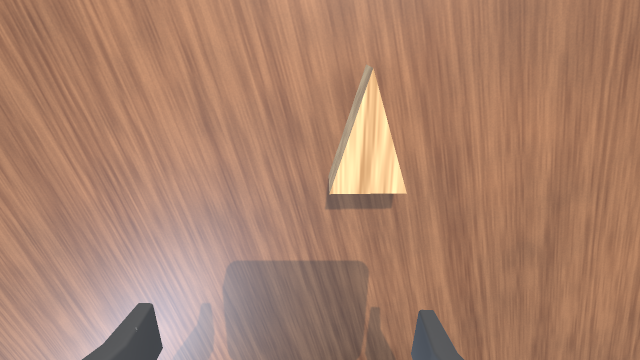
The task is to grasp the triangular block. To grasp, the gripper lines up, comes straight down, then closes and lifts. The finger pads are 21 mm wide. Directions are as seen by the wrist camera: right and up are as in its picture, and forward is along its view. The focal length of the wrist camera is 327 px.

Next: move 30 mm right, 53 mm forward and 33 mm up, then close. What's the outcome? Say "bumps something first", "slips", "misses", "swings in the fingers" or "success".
misses

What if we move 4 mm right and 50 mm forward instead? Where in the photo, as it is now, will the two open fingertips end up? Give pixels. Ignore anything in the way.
(216, 281) and (392, 285)

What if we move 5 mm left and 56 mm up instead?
(143, 161) and (400, 167)
